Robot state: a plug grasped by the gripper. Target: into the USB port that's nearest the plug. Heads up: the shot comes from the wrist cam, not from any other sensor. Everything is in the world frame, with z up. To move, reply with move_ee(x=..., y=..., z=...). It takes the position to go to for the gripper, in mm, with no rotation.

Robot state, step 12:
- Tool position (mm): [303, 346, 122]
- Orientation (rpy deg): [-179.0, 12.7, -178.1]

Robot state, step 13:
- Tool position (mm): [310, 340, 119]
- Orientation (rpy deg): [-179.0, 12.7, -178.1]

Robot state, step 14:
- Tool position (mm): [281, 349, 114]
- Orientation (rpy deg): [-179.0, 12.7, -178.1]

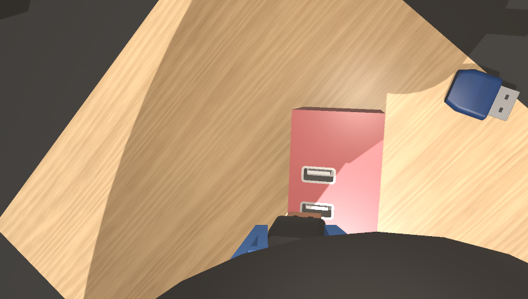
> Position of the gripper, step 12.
[303, 346, 122]
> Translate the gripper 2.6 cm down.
move_ee(x=281, y=349, z=88)
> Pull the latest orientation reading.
[-179.0, 12.7, -178.1]
